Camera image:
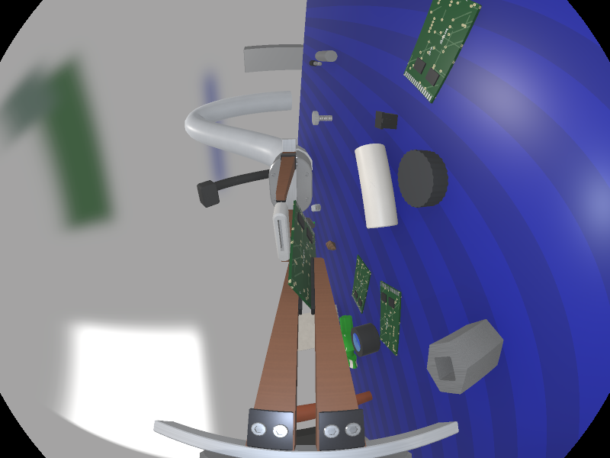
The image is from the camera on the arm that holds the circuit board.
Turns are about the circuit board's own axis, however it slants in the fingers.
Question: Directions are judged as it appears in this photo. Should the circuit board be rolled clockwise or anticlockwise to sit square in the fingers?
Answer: Clockwise
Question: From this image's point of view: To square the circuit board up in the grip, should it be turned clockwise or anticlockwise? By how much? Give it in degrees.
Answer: Clockwise, 24 degrees
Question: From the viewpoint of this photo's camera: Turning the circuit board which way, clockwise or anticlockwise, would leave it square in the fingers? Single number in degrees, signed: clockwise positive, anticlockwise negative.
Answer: 24
